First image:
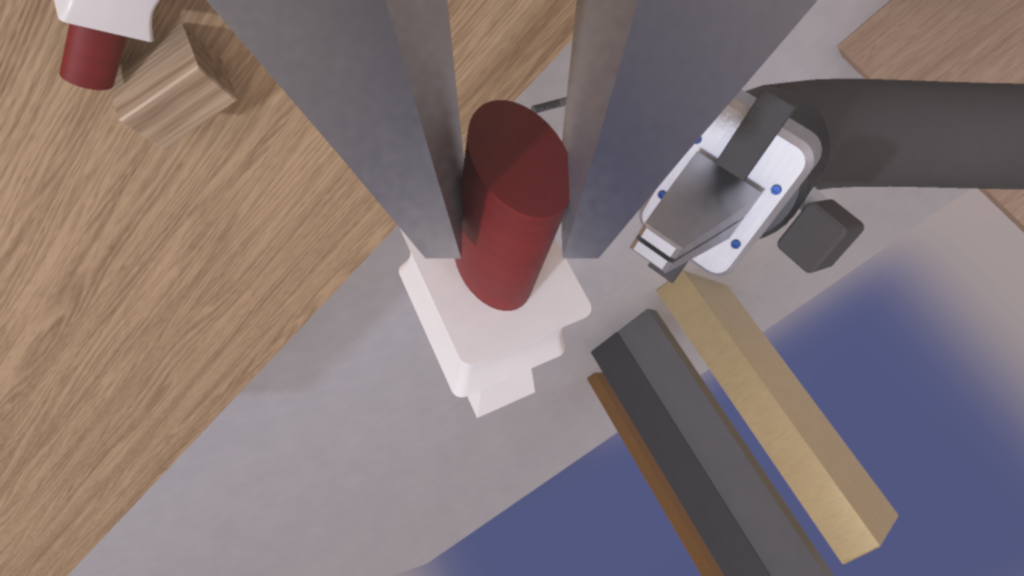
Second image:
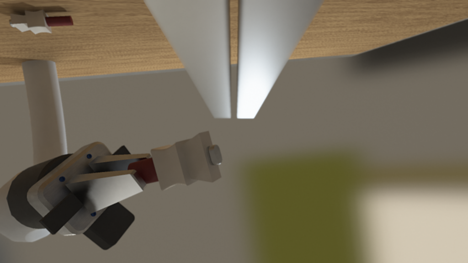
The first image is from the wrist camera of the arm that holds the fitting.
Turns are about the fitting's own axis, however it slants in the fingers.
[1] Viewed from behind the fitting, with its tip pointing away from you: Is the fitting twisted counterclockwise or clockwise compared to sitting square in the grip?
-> Counterclockwise

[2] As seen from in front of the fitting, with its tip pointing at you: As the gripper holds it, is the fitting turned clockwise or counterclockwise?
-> Clockwise

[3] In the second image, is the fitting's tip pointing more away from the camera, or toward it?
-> Toward
